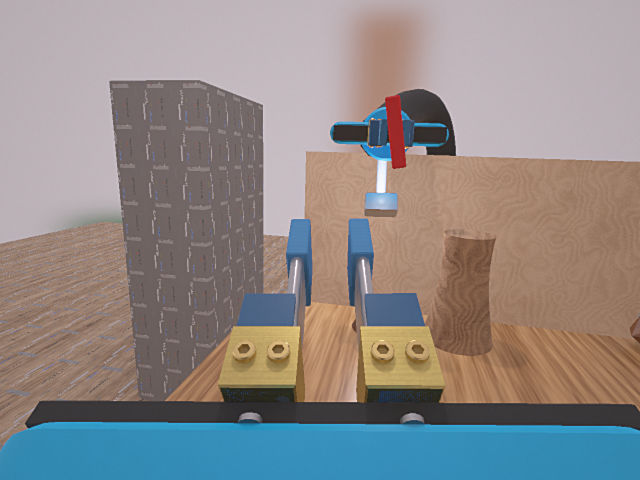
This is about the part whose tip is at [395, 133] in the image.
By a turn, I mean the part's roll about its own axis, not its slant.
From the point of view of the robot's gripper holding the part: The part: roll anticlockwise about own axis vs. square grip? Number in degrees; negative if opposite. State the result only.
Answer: -10
